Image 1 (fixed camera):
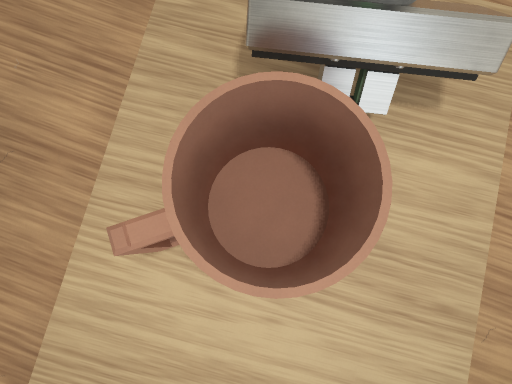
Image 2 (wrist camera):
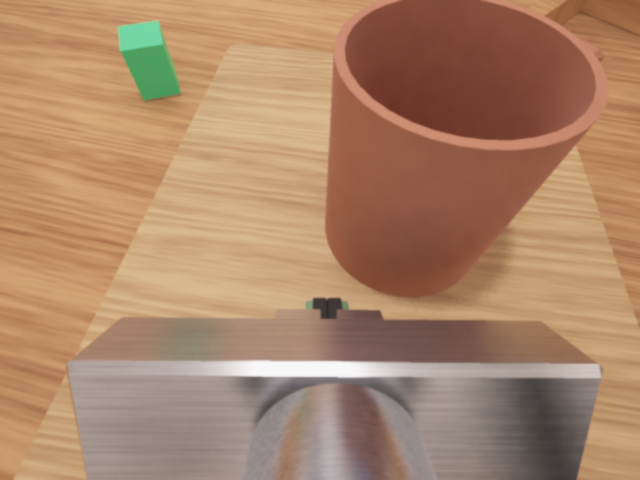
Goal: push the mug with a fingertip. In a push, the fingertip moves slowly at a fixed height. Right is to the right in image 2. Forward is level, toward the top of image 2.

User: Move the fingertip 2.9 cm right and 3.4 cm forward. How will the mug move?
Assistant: It slides along with almost no turn.
